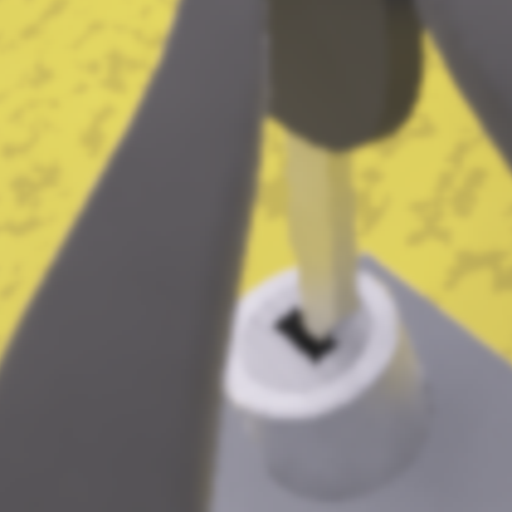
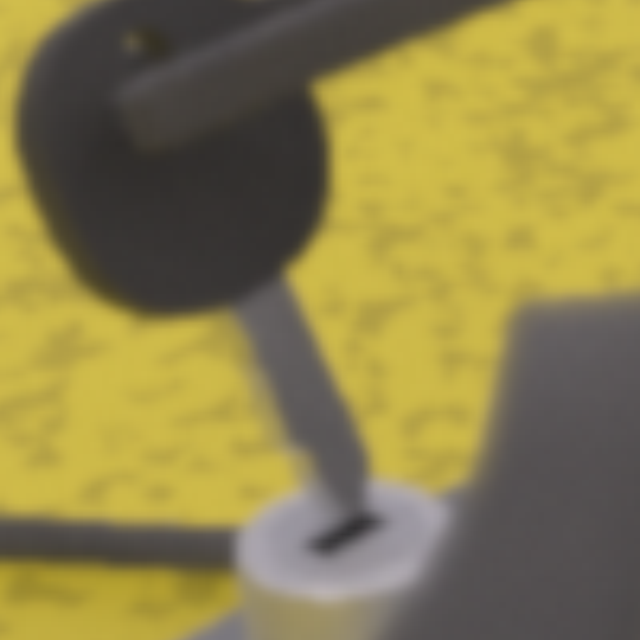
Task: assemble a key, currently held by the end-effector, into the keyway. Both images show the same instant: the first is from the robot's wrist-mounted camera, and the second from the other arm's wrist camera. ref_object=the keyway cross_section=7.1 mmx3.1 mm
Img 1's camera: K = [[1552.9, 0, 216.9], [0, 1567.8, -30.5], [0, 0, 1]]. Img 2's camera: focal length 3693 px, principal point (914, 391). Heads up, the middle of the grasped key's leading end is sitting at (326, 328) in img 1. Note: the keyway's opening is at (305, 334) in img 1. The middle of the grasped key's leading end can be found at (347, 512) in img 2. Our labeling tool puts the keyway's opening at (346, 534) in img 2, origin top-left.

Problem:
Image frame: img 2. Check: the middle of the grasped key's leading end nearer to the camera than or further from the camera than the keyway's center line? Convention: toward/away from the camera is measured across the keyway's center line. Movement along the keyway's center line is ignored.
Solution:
Further
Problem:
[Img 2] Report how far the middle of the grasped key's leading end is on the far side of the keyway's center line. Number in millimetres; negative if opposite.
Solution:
+2
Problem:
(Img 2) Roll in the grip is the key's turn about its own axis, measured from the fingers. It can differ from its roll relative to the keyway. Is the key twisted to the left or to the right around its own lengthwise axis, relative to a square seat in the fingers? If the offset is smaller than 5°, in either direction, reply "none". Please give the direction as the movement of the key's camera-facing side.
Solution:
Right
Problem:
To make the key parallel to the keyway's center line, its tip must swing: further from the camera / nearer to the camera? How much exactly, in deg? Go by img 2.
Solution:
13° further
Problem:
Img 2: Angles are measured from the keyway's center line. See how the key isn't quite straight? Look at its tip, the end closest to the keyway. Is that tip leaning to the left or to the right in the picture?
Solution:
Right
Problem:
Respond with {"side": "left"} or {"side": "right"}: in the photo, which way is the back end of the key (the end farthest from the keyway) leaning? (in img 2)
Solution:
{"side": "left"}
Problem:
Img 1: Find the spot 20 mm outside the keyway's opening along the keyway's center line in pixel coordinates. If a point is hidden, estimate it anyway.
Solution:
(235, 181)
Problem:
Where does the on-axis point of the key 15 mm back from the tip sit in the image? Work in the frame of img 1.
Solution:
(318, 178)
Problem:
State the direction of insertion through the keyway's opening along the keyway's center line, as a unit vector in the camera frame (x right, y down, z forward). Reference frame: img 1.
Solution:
[0.32, 0.76, 0.56]
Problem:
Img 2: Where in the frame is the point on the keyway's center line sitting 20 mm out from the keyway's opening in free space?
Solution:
(320, 309)
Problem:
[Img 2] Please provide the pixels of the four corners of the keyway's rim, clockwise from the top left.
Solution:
(299, 546), (365, 509), (392, 521), (326, 559)
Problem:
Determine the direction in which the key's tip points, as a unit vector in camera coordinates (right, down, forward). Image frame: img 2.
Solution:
[0.36, 0.88, 0.31]
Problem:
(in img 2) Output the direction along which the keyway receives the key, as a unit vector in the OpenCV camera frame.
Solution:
[0.02, 0.87, 0.49]
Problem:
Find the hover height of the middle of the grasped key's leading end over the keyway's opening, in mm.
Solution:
1
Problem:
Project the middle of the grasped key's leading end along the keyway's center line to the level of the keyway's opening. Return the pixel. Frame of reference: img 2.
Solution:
(347, 519)
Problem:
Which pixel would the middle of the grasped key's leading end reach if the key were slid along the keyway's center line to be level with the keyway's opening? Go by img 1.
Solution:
(328, 333)
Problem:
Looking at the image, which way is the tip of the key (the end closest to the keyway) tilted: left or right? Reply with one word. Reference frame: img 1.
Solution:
left
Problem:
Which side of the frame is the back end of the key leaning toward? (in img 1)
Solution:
Right
